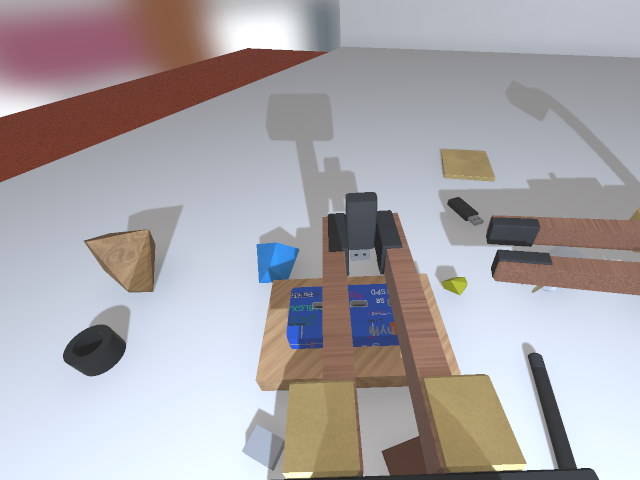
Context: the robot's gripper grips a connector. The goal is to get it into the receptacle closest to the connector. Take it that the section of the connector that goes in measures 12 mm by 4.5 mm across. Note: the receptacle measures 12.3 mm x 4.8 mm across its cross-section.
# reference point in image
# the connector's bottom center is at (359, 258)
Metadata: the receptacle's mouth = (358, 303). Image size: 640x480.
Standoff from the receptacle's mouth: 50 mm
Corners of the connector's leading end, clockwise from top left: (350, 256), (368, 255), (369, 260), (350, 261)
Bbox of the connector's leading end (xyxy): [350, 255, 369, 261]
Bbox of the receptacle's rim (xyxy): [350, 300, 367, 306]
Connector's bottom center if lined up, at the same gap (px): (359, 259)
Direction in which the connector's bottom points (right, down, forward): [0.06, 0.74, 0.67]
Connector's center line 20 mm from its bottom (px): (360, 235)
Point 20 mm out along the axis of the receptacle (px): (359, 287)
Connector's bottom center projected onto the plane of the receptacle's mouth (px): (358, 302)
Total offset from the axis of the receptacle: 1 mm
